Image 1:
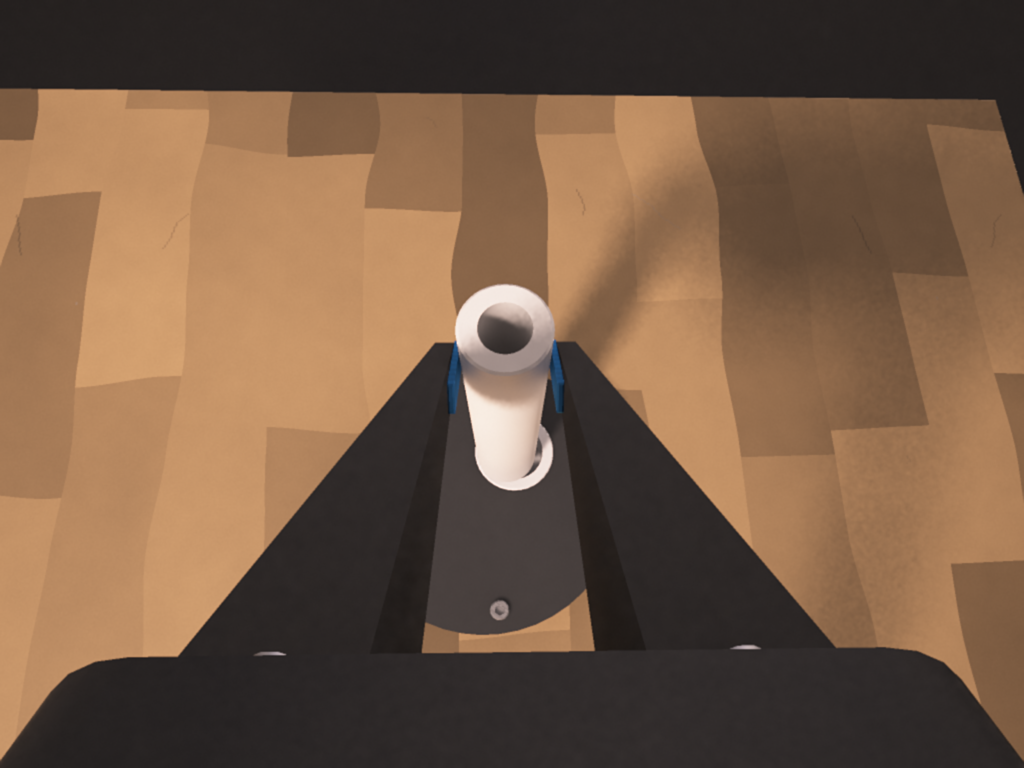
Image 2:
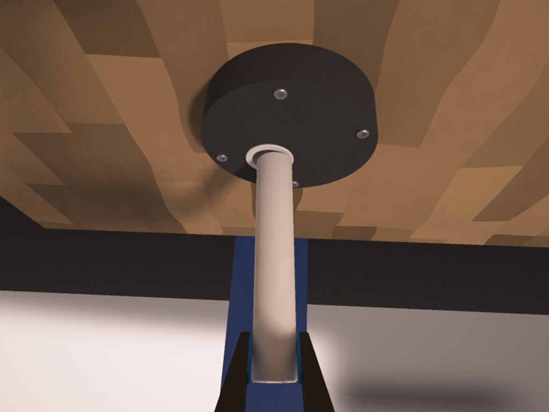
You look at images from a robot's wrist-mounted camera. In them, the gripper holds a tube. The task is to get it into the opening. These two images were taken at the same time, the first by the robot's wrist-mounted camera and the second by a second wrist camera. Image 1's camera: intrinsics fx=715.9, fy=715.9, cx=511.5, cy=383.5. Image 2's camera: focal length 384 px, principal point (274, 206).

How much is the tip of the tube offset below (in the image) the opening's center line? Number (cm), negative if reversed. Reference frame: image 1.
0.18

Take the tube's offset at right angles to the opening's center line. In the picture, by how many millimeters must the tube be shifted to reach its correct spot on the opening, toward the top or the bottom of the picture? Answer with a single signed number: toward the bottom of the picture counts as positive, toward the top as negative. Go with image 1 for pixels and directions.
-1.8 mm

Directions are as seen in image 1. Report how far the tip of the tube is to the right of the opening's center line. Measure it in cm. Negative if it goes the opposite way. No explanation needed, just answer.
-0.31

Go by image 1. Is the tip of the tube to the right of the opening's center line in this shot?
No

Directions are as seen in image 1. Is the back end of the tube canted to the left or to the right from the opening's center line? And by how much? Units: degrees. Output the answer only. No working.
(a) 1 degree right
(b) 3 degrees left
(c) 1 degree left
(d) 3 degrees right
b
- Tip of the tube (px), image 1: (506, 454)
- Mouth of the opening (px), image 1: (514, 450)
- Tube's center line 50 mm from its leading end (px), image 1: (506, 416)
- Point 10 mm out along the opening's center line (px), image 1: (516, 444)
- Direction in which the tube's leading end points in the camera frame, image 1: [-0.01, 0.31, 0.95]
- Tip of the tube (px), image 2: (274, 162)
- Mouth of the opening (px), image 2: (269, 159)
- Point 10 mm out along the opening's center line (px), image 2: (268, 174)
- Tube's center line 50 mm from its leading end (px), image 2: (274, 241)
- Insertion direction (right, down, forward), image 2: [0.05, -0.89, 0.45]
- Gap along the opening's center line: 0.27 cm
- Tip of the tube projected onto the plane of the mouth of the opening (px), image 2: (274, 158)
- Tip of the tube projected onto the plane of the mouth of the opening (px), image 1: (506, 455)
